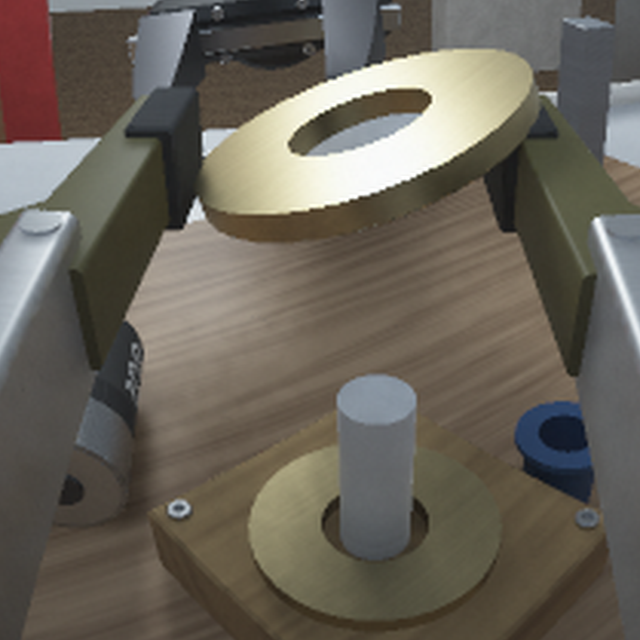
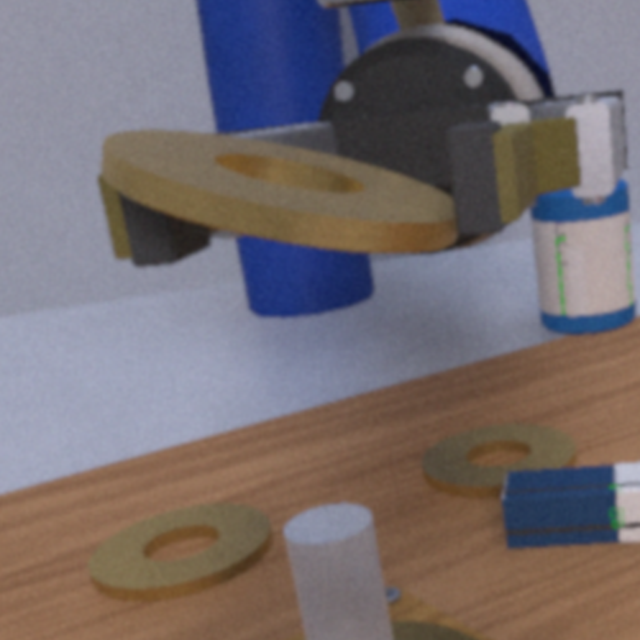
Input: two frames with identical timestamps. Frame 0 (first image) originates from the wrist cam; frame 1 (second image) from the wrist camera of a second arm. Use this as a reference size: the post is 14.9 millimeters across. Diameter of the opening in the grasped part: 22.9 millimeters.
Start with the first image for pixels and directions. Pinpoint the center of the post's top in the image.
[376, 398]

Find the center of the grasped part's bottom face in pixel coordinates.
[368, 146]

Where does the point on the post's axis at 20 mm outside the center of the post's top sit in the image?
[377, 313]

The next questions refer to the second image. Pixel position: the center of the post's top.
[328, 523]

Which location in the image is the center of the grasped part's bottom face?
[287, 202]

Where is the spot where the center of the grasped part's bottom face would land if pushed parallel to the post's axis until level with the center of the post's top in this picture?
[342, 510]

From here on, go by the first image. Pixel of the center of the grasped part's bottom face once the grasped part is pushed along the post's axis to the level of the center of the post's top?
[368, 414]

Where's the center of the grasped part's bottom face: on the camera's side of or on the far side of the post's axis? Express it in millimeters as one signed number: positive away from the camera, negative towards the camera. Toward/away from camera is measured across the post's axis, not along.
-4

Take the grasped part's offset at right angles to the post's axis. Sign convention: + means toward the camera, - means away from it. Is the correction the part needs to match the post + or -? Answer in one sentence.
The correction is -.

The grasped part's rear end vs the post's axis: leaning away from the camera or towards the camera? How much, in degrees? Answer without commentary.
Towards, 1°

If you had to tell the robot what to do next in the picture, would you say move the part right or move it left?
I'd say move it right.

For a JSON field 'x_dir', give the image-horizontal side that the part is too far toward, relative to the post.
left

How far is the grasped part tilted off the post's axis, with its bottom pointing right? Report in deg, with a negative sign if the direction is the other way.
19

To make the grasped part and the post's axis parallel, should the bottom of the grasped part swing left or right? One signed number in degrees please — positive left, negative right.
19

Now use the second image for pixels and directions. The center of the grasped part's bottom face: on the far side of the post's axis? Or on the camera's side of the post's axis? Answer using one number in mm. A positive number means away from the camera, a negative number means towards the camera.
4
